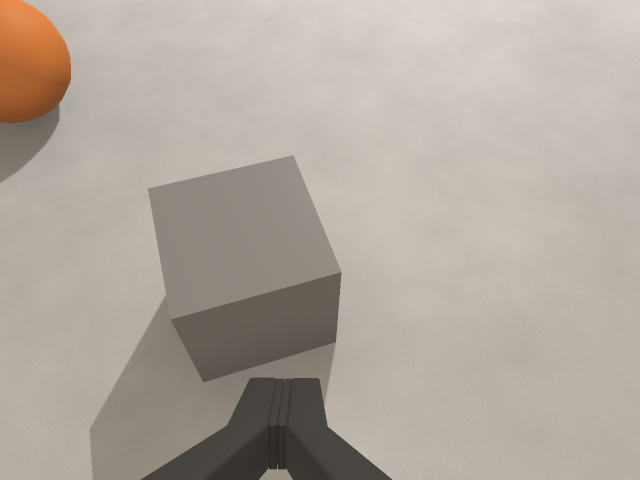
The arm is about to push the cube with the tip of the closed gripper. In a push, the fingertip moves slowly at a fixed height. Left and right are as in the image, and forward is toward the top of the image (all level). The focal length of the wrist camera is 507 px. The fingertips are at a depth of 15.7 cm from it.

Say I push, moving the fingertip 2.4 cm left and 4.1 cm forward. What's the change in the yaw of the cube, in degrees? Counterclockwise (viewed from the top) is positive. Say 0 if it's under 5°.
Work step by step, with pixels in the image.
The push goes from [284, 397] to [222, 283].
In the image, it goes mostly up.
The center of mass is at [247, 270]. Projected to the push's height, it's at [244, 252].
The push's line passes left of the center of mass.
Pushing up, left of the center of mass, turns it clockwise.
Answer: -22
